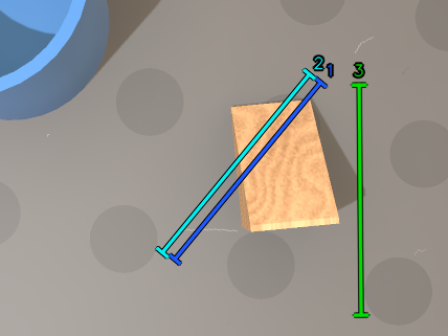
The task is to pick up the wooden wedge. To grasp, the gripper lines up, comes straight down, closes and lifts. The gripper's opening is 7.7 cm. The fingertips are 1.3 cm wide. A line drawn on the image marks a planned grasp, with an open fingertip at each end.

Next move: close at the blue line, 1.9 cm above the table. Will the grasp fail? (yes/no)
yes
